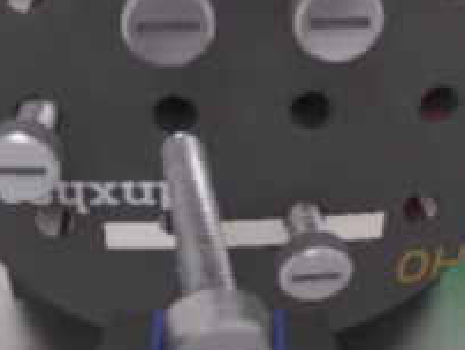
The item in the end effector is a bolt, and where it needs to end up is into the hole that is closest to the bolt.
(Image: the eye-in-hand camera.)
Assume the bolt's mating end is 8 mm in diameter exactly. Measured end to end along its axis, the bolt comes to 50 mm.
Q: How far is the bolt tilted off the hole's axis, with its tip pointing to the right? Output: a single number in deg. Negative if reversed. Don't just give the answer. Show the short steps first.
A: Tip at (182, 148)
30 mm back along its center line: (202, 260)
If it were straight, that would be at (183, 254)
The difference has a component of 20.1 px to the right
At about 6.47 px/mm, that's 20.1 / 6.47 = 3.1 mm
Its rear end leans asin(3.1 / 30) = 6° that way, so its tip points to the left
Final answer: -6

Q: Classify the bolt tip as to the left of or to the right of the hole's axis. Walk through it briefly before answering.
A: Tip at (182, 148), hole at (174, 116)
Gap along the axis ≈ 12.0 mm
Pushed straight in, it lands at (182, 116)
Its miss has a component of 8.4 px to the right
Scale that way ≈ 4.87 px/mm
Offset = 8.4 / 4.87 = 1.7 mm
Final answer: Right

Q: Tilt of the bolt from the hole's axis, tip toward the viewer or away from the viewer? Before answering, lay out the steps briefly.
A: Tip at (182, 148)
30 mm back along its center line: (202, 260)
If it were straight, that would be at (183, 254)
The difference has a component of 7.0 px away from the viewer
At about 4.68 px/mm, that's 7.0 / 4.68 = 1.5 mm
Its rear end leans asin(1.5 / 30) = 3° that way, so its tip points toward the viewer
Final answer: Toward
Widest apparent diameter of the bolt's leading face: 40 px
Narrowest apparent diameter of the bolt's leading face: 32 px
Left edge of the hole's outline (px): (152, 116)
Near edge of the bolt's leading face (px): (182, 132)
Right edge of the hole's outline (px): (196, 117)
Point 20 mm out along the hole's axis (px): (173, 173)
